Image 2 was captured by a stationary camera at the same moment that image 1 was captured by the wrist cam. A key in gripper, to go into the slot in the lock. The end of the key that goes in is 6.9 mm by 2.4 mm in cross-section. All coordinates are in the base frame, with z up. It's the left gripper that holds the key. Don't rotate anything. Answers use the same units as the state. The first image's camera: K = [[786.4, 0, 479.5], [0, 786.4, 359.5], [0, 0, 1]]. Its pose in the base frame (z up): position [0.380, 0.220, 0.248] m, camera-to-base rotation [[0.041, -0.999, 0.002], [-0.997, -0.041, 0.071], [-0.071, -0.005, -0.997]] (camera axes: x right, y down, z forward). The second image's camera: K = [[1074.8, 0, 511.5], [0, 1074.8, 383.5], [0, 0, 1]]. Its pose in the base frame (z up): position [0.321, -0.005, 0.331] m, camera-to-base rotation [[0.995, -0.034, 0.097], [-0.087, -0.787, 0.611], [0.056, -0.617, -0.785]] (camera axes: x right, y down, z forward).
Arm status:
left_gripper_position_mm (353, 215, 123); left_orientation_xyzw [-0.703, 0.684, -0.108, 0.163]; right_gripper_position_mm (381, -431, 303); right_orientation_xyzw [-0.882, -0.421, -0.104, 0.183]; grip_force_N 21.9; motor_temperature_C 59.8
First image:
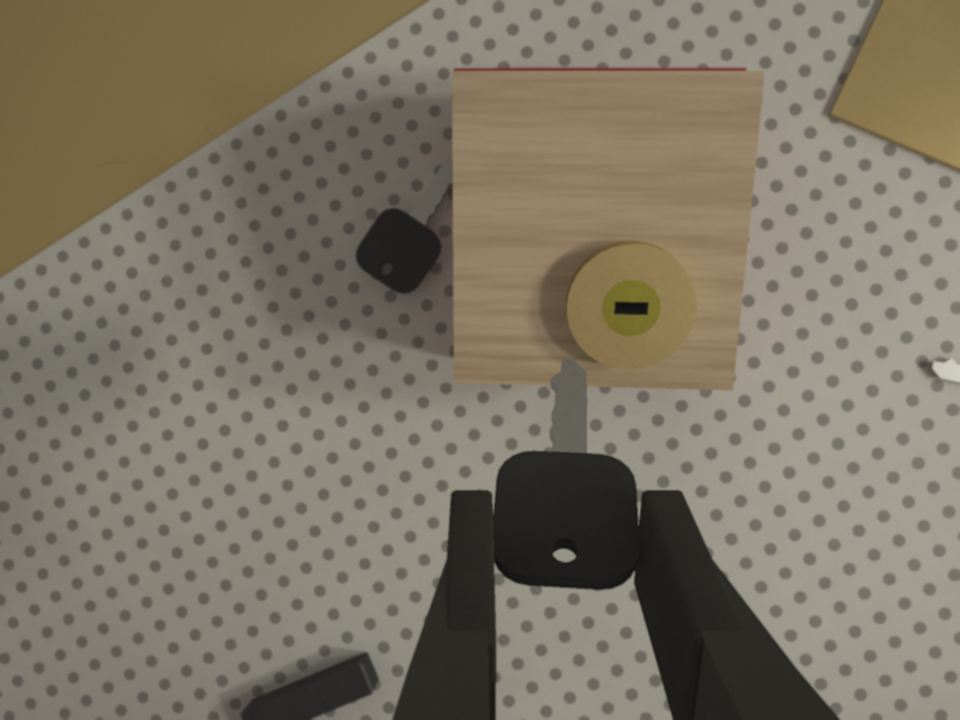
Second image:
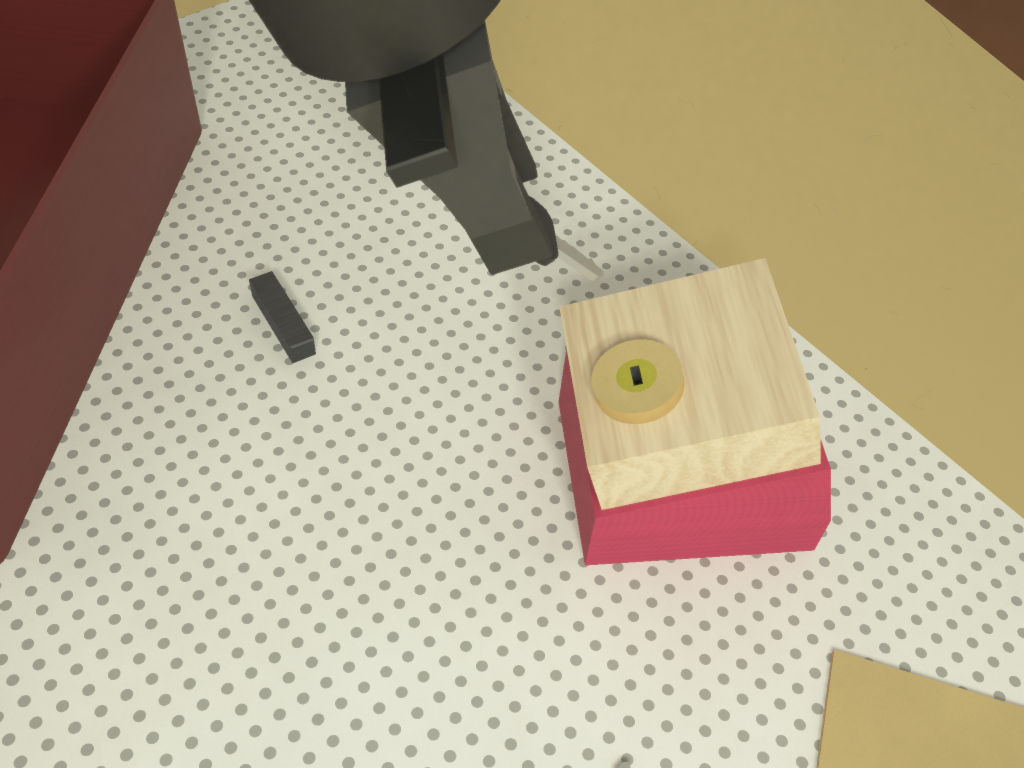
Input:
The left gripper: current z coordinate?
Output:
123
